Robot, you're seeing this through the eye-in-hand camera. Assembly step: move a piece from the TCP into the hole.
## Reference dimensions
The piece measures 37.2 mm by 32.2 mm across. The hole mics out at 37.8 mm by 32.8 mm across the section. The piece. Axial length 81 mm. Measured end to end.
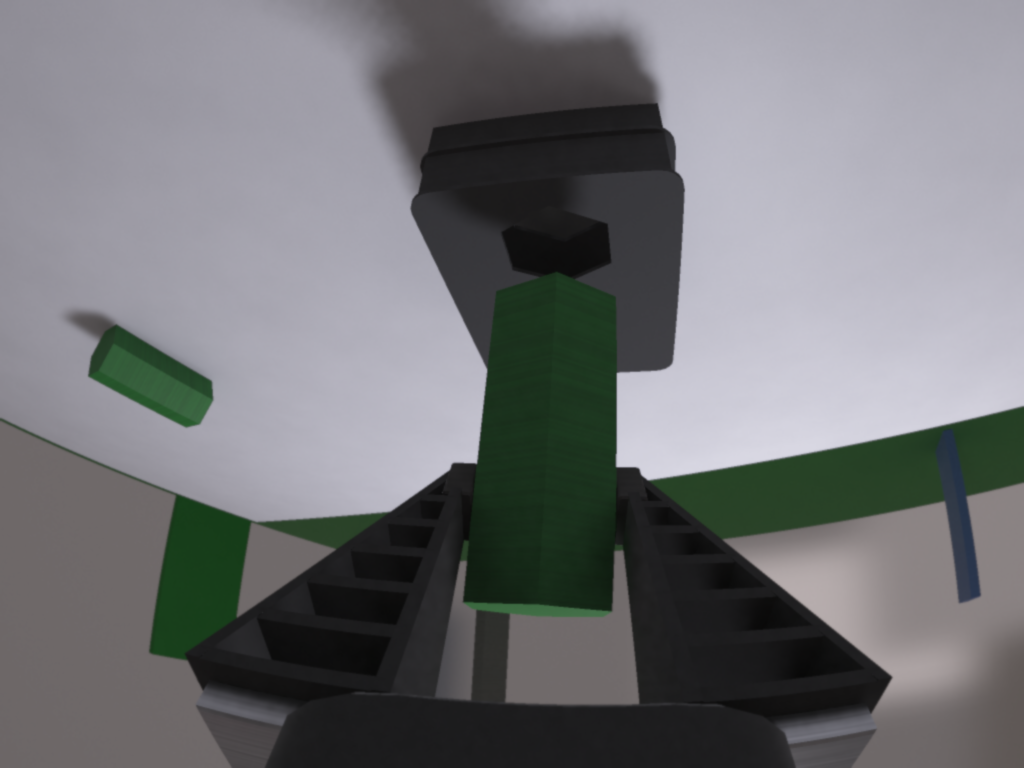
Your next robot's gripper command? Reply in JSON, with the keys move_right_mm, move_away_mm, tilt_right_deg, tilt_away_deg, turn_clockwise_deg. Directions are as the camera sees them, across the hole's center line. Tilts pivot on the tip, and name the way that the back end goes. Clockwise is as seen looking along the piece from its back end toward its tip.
{"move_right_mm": 0.5, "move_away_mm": 4.2, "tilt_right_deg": 2, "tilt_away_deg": 0, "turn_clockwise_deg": -9}
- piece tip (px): (555, 312)
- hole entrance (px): (557, 247)
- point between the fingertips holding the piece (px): (545, 488)
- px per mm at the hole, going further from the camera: 2.1
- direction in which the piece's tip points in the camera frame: [0.08, -0.89, 0.44]
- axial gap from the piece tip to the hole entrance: 27.7 mm
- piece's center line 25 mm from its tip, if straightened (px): (554, 392)
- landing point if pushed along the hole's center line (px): (556, 238)
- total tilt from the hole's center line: 2 degrees
